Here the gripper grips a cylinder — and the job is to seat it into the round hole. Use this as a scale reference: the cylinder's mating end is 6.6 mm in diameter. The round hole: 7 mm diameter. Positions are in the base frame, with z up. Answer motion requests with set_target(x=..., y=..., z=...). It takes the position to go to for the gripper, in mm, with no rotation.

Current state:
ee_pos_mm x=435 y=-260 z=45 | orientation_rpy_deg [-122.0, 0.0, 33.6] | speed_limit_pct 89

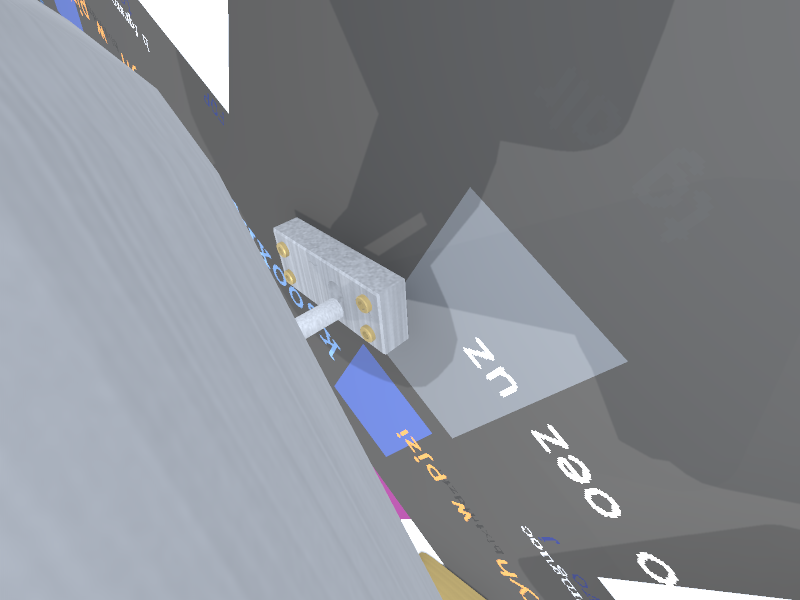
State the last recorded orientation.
[-122.0, 0.0, 33.6]

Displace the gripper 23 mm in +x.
set_target(x=458, y=-260, z=45)

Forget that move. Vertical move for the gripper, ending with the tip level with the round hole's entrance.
set_target(x=435, y=-260, z=45)
